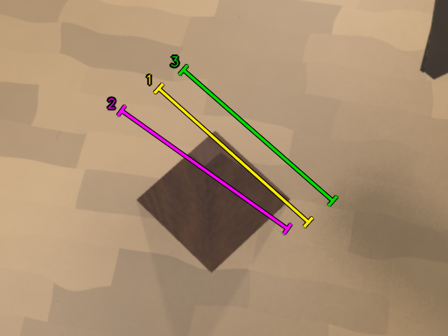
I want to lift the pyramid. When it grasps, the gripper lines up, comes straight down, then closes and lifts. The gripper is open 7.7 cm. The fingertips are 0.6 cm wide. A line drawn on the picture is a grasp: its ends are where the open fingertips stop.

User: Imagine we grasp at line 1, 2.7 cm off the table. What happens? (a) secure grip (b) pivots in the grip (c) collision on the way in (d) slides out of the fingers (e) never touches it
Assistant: a
